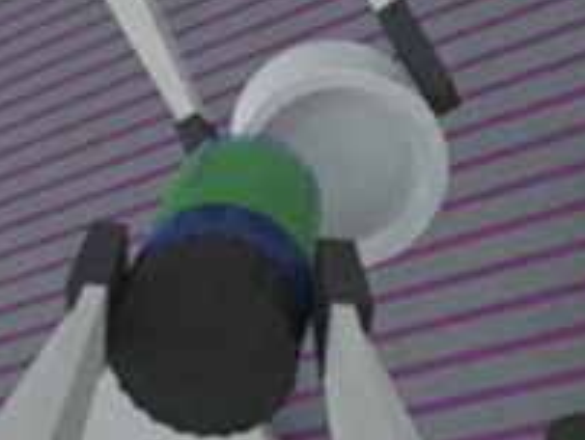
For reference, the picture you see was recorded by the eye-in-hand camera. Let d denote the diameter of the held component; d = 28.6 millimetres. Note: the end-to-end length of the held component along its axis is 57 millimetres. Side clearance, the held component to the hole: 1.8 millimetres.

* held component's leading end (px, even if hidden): (247, 199)
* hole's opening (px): (338, 174)
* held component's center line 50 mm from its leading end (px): (208, 331)
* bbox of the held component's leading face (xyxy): [185, 138, 312, 256]
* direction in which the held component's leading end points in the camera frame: [0.21, -0.34, 0.92]
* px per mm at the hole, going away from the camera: 4.7
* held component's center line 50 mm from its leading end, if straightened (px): (246, 332)
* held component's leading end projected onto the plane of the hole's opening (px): (247, 181)

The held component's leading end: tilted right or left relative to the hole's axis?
right

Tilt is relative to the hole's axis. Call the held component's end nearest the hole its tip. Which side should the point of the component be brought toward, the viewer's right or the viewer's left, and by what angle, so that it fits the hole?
The viewer's left, 6°

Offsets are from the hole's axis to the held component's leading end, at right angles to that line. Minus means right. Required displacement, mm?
-17.9 mm

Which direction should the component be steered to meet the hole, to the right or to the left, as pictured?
It should be steered to the right.
